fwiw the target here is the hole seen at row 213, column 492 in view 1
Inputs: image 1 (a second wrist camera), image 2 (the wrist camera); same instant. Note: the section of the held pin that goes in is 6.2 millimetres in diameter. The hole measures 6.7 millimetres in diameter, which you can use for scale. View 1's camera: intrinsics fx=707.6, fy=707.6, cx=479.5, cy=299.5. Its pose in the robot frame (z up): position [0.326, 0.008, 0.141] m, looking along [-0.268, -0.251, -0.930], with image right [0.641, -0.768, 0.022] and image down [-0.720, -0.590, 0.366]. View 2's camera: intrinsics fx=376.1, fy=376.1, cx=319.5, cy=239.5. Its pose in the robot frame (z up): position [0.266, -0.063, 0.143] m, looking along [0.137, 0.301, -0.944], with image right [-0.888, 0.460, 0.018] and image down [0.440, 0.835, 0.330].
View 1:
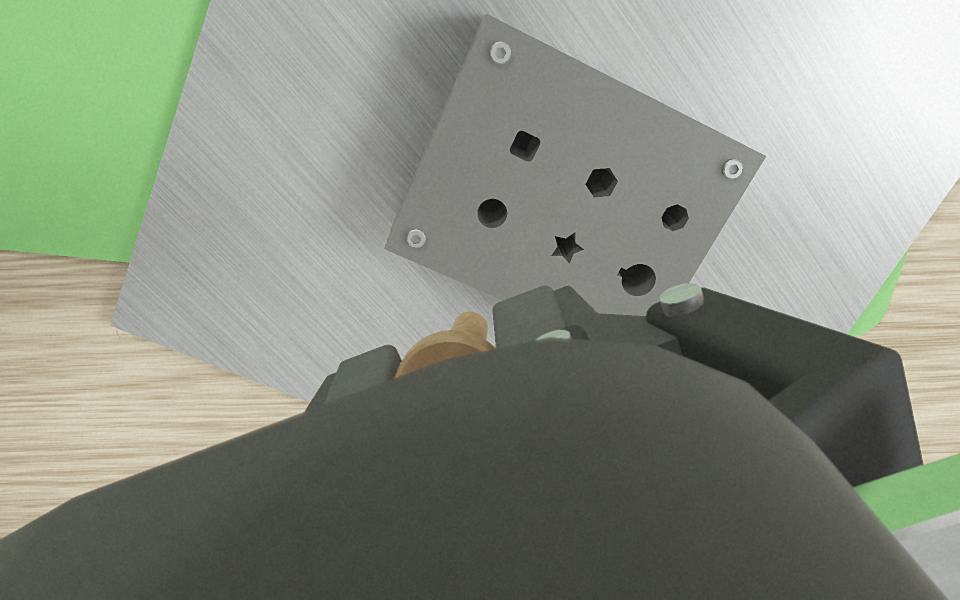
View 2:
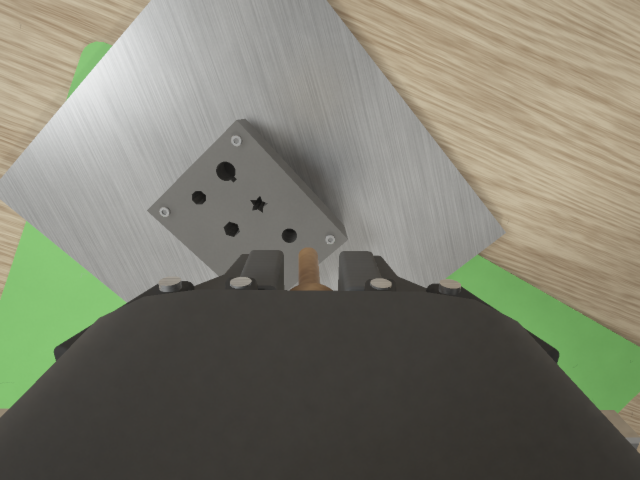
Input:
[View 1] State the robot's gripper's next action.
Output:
Tilt the held pin's tail end 4.6 degrees right and 7.7 degrees to the far side, pivoting on its leading end. Shift the held pin 6.0 mm right and 9.3 mm to the near side. Then slide it straight in.
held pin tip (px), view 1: (470, 328)
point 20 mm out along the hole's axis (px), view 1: (496, 239)
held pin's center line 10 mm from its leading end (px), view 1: (465, 346)
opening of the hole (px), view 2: (289, 235)
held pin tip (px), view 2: (308, 255)
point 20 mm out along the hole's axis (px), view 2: (286, 252)
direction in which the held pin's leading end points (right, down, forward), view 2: [-0.05, -0.47, 0.88]
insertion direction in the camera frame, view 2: [-0.02, -0.33, 0.94]
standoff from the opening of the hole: 40.8 mm
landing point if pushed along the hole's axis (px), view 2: (309, 220)
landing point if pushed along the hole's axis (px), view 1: (468, 255)
